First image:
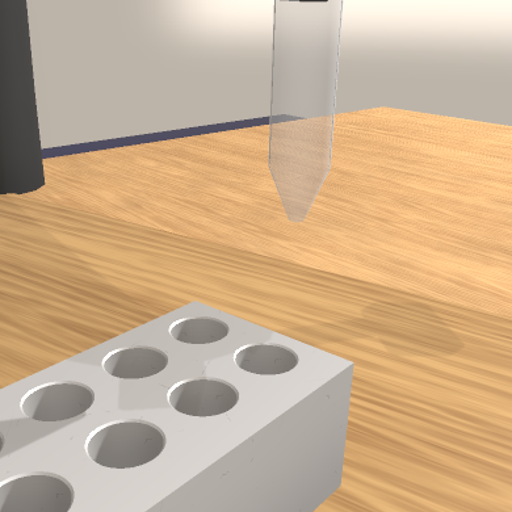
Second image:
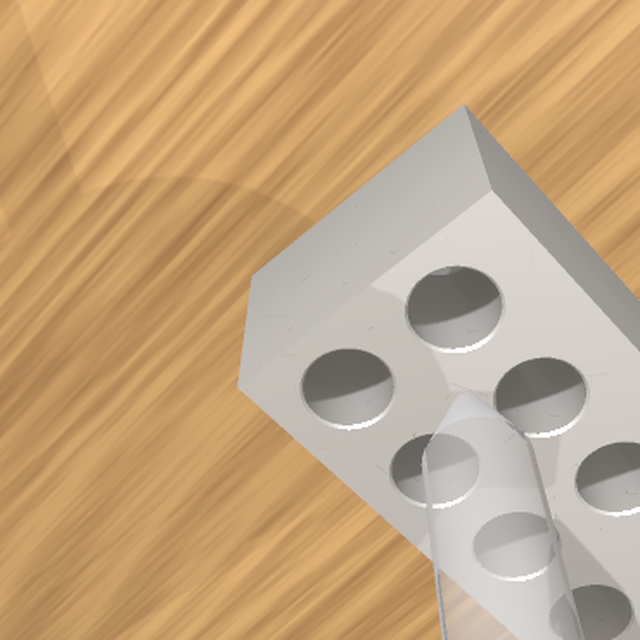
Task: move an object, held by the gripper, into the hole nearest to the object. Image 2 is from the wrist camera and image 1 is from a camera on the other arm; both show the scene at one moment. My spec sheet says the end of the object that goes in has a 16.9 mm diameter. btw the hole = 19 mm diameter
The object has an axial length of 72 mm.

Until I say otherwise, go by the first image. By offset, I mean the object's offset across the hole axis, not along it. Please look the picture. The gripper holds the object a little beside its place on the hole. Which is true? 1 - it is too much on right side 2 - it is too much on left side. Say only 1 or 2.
1
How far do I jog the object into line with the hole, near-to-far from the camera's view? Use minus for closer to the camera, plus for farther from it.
-4.5 mm
